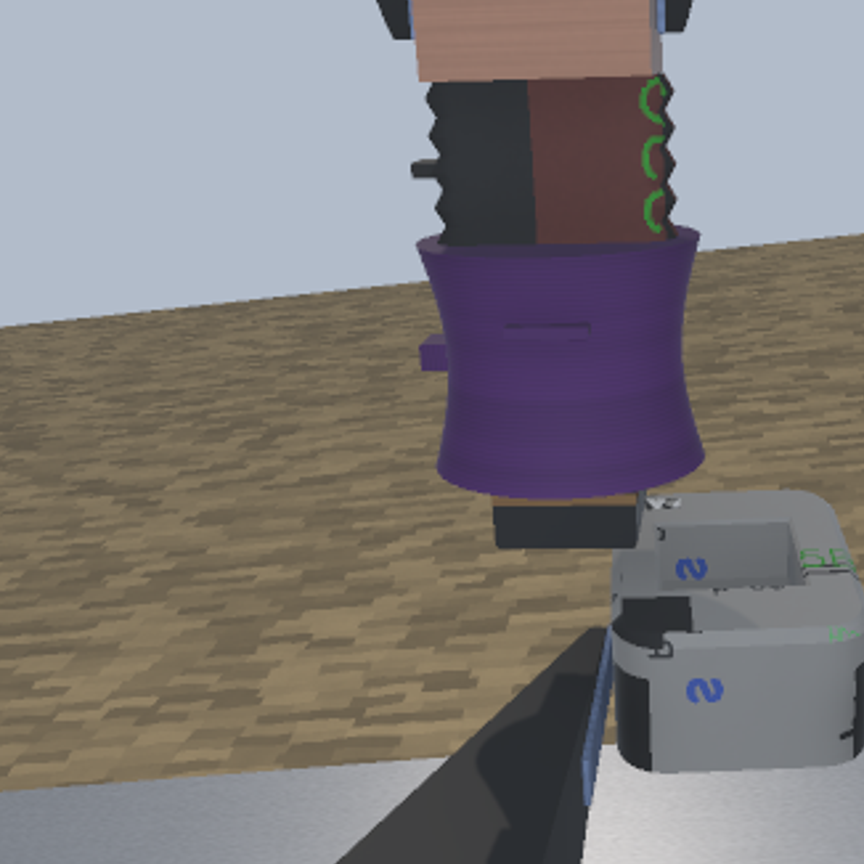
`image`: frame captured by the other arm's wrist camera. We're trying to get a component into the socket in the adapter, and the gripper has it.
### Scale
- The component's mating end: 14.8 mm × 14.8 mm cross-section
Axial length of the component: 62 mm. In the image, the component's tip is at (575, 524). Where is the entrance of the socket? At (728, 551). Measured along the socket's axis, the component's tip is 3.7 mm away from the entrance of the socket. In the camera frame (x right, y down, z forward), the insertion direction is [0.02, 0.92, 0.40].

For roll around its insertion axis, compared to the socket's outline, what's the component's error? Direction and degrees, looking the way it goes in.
Clockwise 5°

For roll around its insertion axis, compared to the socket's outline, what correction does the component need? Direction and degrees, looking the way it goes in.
Counterclockwise 5°

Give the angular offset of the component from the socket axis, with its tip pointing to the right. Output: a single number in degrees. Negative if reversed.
0

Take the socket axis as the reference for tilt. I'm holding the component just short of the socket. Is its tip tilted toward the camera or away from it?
Toward the camera.

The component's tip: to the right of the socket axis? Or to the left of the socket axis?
Left

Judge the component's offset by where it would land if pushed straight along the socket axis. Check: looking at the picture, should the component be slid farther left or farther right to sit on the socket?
Farther right

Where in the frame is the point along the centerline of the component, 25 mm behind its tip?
(562, 297)

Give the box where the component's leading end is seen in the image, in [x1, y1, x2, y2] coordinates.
[499, 500, 643, 549]

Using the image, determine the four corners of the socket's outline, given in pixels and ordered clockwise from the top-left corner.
(657, 523), (788, 518), (806, 583), (661, 588)

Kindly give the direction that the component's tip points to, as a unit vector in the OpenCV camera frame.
[0.03, 0.95, 0.32]

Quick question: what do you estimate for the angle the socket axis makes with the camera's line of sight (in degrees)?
62

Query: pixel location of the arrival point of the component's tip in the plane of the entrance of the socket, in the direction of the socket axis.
(576, 553)
